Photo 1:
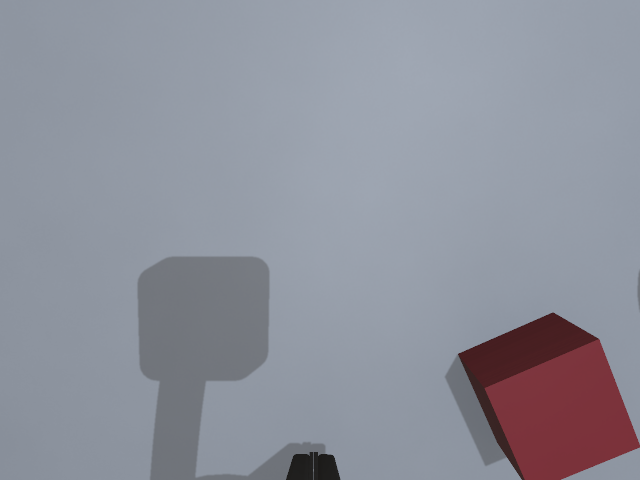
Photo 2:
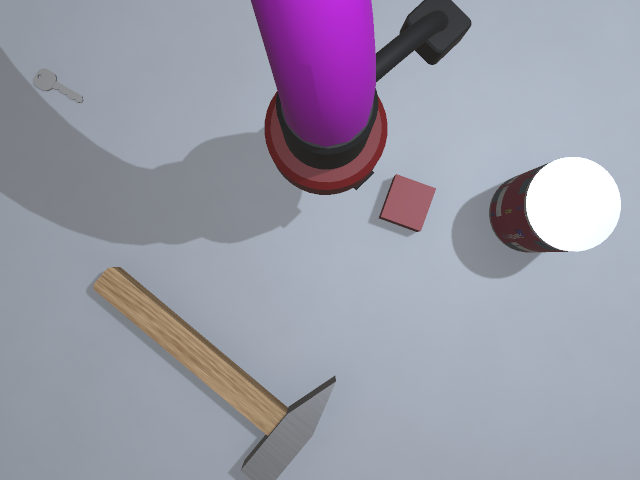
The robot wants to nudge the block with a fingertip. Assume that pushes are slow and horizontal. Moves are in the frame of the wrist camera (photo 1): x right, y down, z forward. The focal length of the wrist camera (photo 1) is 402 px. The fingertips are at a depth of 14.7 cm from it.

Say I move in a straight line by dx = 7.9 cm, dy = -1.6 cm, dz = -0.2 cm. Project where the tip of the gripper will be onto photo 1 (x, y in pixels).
(532, 425)

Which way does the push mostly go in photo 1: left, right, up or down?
right

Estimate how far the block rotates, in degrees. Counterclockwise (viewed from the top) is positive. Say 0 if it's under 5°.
27
